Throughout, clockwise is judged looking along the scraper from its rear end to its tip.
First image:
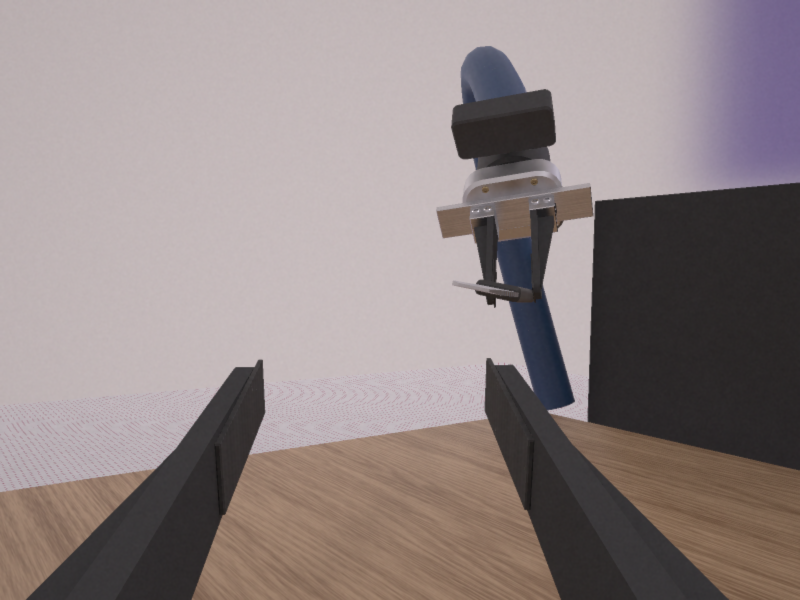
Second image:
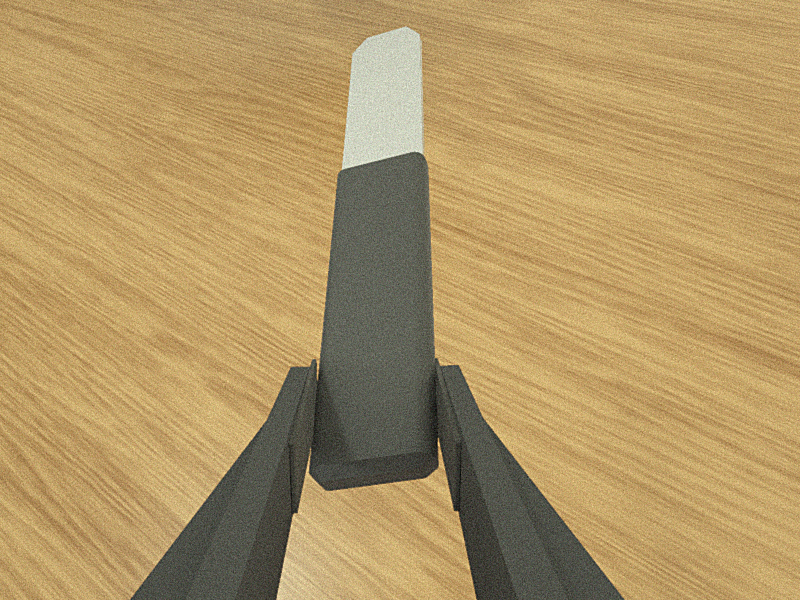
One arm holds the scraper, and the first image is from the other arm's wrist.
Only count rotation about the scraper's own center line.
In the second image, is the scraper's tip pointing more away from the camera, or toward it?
Away

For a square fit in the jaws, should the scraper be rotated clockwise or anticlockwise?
Clockwise

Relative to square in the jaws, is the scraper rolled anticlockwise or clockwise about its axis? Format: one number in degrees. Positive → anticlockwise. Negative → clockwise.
19
